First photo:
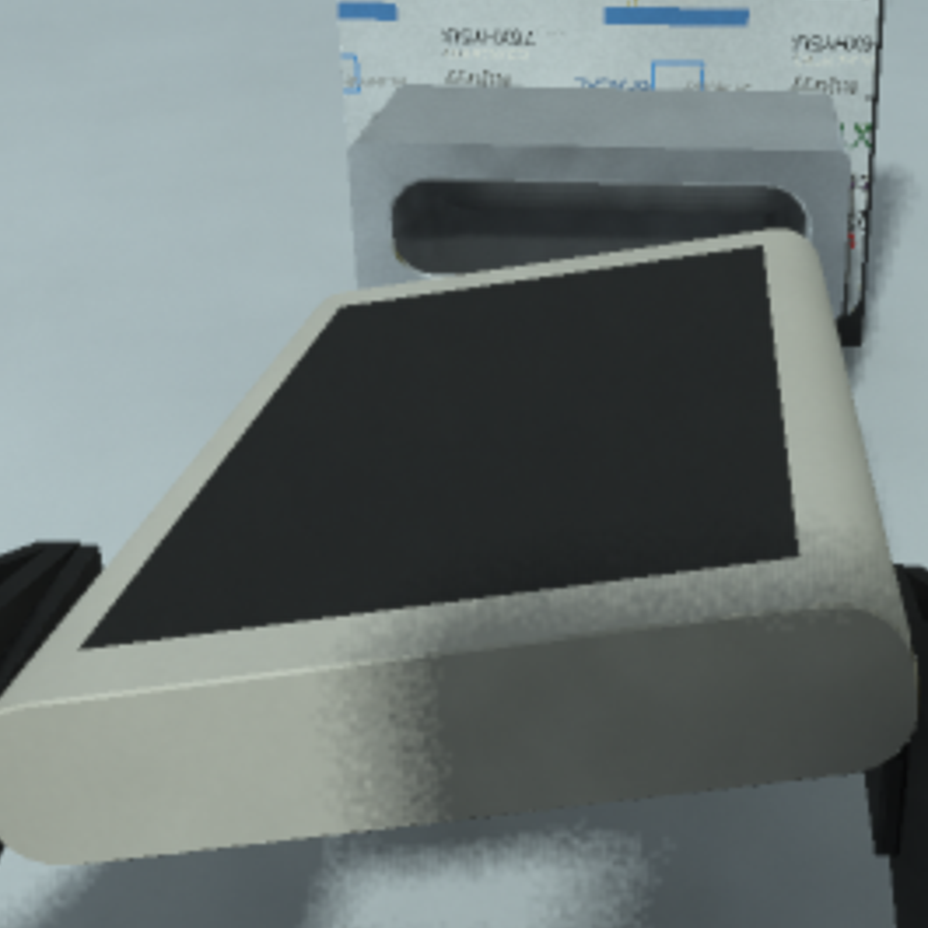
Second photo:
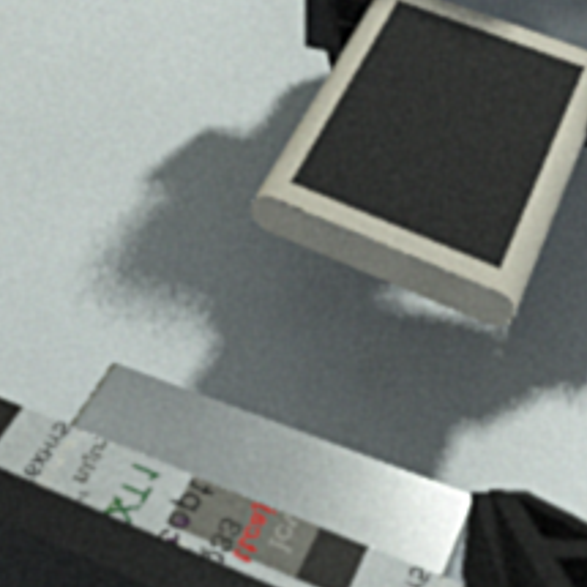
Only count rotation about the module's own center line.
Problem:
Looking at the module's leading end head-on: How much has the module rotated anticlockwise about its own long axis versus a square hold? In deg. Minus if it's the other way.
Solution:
-10
